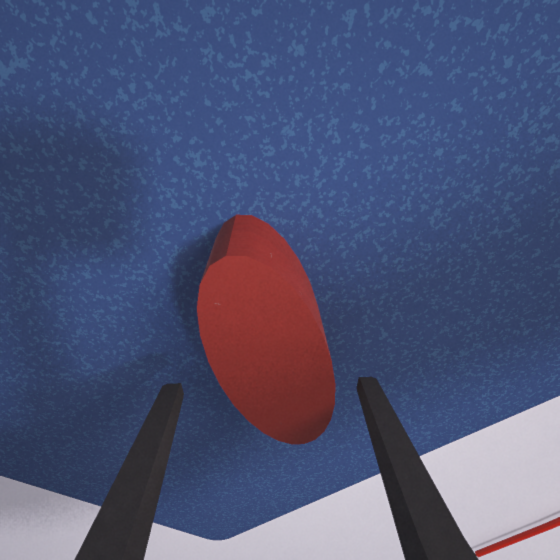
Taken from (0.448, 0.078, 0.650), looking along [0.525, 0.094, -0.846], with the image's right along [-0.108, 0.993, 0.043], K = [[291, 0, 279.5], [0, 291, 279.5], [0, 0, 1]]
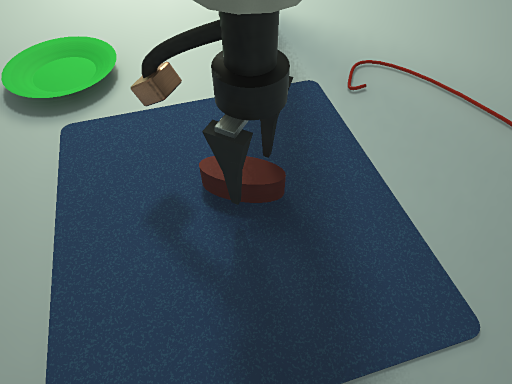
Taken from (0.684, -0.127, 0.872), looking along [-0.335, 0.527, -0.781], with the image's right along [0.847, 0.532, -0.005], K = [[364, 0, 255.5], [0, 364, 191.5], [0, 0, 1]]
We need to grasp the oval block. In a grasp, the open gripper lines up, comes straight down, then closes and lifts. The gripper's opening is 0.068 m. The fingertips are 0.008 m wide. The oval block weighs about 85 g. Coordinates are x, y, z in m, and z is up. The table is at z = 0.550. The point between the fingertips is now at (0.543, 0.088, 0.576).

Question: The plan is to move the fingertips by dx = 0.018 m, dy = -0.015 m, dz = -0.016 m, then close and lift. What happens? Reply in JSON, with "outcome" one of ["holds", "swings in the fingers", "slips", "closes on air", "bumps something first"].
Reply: {"outcome": "bumps something first"}
